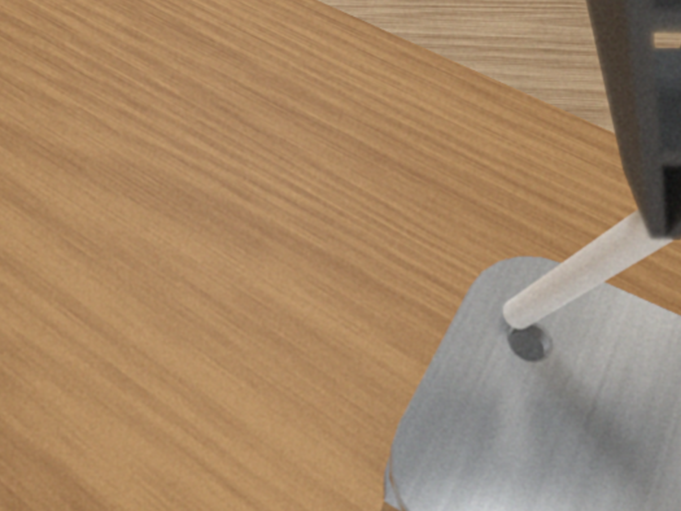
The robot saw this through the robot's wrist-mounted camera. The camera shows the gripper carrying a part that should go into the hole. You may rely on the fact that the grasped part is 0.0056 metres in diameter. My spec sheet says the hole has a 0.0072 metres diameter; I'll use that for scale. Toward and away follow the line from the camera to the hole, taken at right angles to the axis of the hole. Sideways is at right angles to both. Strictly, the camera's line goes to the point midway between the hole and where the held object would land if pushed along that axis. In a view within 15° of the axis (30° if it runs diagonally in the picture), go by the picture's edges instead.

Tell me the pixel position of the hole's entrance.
[530, 341]
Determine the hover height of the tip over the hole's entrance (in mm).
2 mm
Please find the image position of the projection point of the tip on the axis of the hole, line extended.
[532, 336]
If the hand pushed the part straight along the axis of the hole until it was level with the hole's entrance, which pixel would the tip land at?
[513, 319]
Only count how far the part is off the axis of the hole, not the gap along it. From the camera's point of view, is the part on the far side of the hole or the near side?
The far side
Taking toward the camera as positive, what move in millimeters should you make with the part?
2 mm
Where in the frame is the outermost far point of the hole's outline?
[538, 326]
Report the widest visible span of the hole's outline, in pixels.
42 px
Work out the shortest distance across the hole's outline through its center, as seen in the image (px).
35 px
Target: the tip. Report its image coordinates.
[516, 314]
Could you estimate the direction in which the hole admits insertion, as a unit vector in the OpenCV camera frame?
[0.02, 0.52, 0.85]
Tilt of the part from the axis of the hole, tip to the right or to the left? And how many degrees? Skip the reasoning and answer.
Left, 14.3°
